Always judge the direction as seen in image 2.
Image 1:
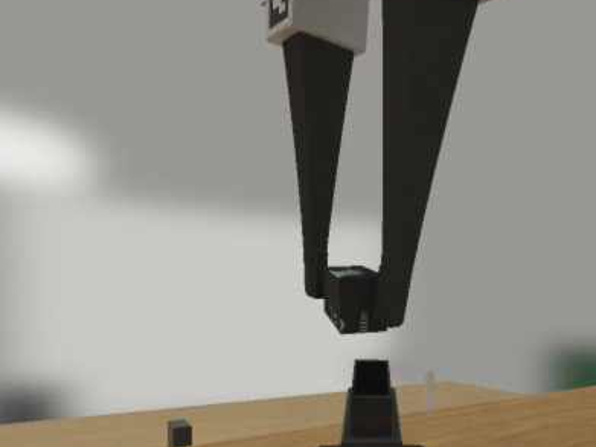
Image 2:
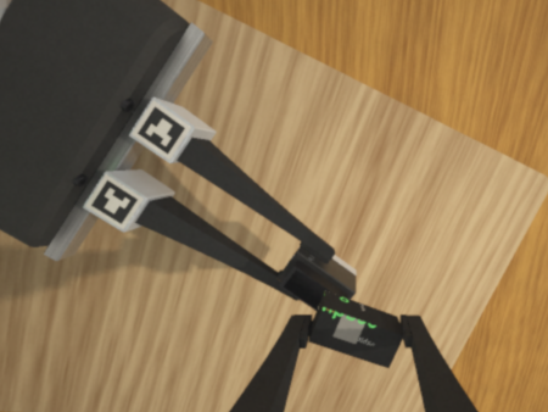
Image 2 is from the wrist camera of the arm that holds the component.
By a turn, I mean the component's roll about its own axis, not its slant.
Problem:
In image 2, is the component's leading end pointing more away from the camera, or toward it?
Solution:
away

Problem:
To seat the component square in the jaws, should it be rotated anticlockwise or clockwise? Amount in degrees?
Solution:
anticlockwise, 22°
